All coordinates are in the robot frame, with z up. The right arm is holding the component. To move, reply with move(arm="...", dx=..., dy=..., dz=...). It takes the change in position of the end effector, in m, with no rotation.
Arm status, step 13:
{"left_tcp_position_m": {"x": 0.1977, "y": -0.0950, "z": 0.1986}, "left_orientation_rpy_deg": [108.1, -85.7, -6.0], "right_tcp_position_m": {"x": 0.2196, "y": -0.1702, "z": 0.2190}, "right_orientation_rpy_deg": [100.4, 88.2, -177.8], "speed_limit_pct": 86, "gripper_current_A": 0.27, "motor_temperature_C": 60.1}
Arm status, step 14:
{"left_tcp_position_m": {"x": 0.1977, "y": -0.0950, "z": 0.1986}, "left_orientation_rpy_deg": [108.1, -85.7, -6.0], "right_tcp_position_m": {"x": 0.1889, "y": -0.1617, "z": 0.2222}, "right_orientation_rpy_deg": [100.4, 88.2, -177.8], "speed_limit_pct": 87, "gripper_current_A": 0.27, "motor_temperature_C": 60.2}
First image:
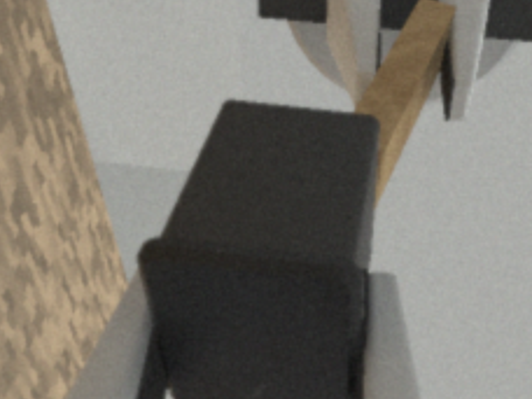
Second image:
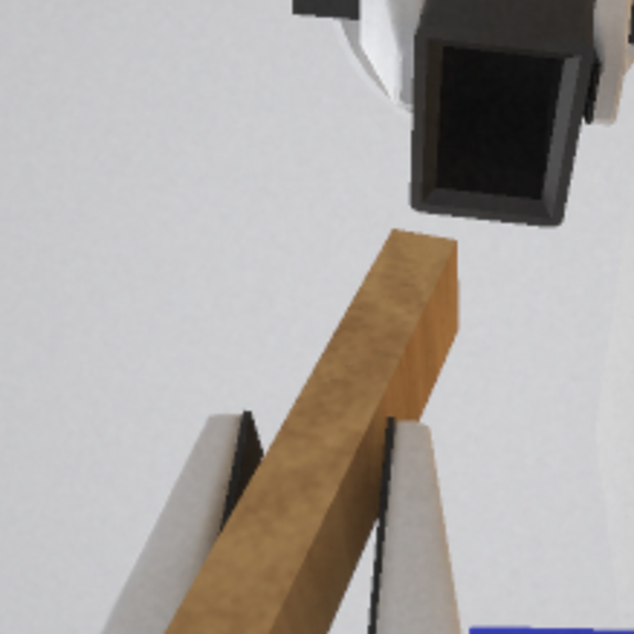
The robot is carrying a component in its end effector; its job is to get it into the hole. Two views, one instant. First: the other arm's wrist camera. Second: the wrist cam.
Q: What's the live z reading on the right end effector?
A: 0.2222
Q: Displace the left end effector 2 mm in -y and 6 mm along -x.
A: move(arm="left", dx=-0.0060, dy=-0.0020, dz=0.0000)
